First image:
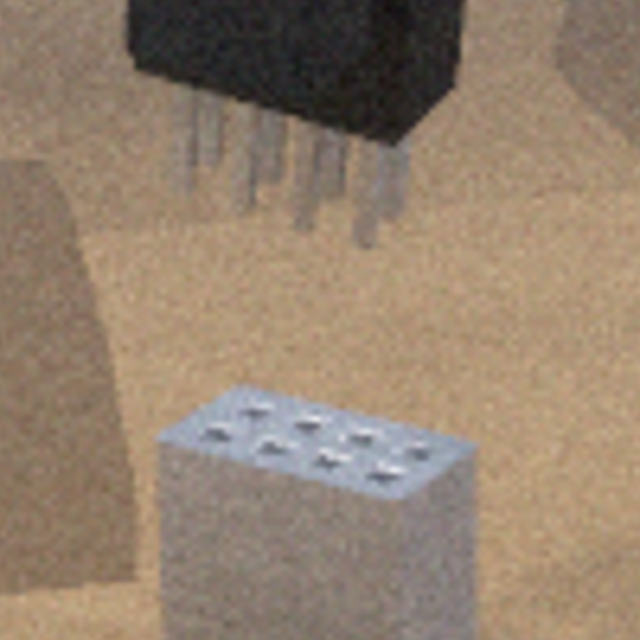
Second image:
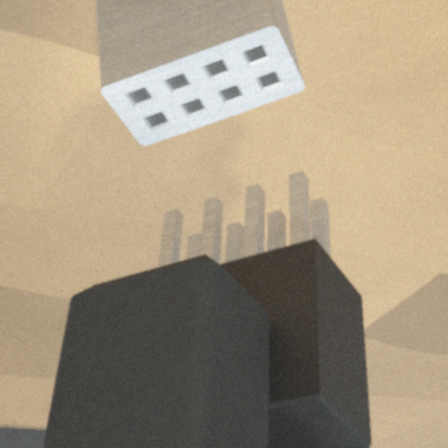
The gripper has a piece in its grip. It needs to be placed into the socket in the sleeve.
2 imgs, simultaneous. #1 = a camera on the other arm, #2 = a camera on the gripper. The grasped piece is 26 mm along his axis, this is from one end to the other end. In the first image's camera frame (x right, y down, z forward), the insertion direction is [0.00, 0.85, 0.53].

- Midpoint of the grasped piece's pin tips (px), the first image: (286, 203)
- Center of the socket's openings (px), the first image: (316, 441)
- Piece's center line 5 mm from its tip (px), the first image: (291, 144)
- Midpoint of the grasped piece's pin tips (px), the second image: (245, 208)
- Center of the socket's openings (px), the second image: (205, 89)
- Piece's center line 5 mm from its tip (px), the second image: (244, 246)
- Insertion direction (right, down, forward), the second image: [-0.14, -0.75, 0.65]
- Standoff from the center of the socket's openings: 1.90 cm
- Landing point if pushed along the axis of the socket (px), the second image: (223, 83)
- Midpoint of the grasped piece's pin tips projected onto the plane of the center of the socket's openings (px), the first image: (290, 434)
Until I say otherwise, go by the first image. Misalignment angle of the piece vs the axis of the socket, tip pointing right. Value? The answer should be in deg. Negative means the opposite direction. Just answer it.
-5
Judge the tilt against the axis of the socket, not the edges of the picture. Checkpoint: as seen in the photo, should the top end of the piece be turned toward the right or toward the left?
left
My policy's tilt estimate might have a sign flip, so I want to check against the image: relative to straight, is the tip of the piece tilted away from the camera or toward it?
The tip is tilted away from the camera.
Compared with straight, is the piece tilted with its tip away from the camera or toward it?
It's tilted with its tip away from the camera.
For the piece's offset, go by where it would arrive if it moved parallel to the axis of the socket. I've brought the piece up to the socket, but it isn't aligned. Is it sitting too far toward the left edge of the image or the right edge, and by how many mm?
The left edge, 2.0 mm
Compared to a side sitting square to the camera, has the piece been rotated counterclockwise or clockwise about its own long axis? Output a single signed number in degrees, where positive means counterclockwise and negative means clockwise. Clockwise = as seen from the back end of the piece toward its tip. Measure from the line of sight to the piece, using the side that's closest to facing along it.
-23
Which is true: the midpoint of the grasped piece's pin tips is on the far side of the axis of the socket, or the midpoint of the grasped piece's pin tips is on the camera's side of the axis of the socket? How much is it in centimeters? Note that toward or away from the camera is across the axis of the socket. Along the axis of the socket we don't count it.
0.13 cm to the far side
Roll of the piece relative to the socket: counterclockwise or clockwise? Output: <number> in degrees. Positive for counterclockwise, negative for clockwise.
8
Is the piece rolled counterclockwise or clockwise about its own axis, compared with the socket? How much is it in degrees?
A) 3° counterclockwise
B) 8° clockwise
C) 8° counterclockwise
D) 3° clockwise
C
